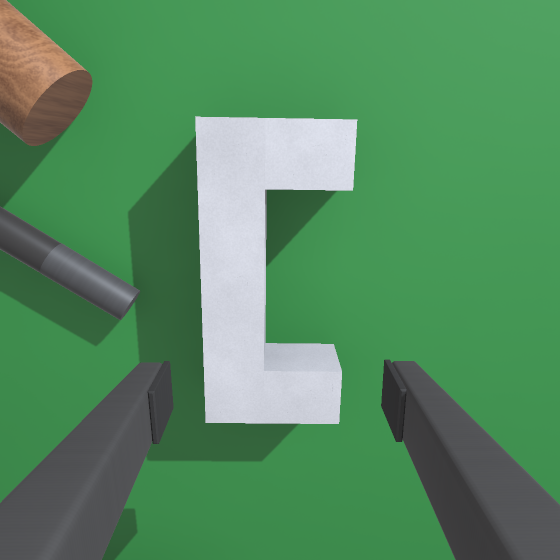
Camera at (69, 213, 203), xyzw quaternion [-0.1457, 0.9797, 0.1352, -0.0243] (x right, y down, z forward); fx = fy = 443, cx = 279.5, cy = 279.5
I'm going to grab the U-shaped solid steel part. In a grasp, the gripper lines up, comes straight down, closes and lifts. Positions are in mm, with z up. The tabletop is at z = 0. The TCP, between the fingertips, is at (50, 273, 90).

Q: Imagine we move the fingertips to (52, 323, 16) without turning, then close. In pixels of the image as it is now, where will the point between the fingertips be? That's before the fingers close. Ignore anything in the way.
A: (242, 395)

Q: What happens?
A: A finger hits the U-shaped solid steel part on the way in.
